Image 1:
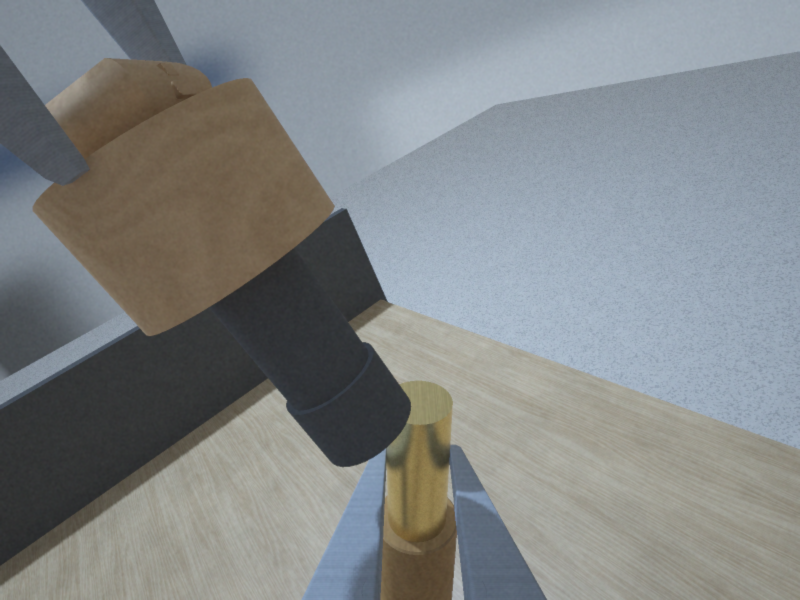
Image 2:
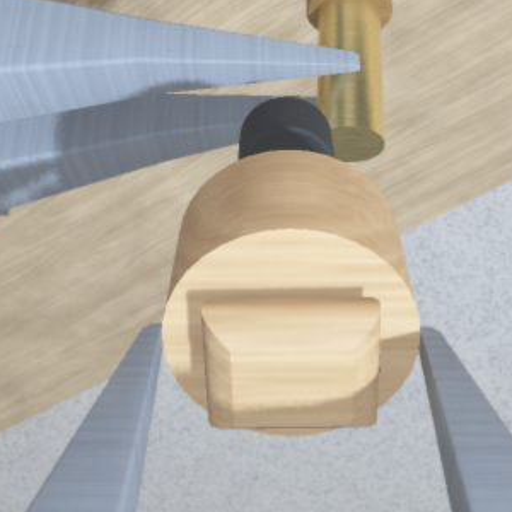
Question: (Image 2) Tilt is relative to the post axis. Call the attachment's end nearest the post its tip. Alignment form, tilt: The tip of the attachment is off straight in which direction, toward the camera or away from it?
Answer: The tip is off straight by 30.8° away from the camera.
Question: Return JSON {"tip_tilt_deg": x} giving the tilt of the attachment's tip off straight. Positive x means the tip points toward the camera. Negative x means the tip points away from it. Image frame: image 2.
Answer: {"tip_tilt_deg": -30.8}
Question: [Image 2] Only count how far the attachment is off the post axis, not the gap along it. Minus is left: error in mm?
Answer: -17.1 mm
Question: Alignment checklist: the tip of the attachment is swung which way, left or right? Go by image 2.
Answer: left
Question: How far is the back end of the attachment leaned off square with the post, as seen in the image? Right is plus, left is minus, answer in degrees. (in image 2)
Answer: 3.2°
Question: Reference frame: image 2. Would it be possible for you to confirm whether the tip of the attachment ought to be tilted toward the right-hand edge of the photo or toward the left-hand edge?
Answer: It ought to be tilted toward the right-hand edge.
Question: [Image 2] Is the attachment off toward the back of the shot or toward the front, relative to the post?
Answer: Toward the front
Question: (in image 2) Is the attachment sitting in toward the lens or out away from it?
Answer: in
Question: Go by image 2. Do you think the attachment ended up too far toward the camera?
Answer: Yes
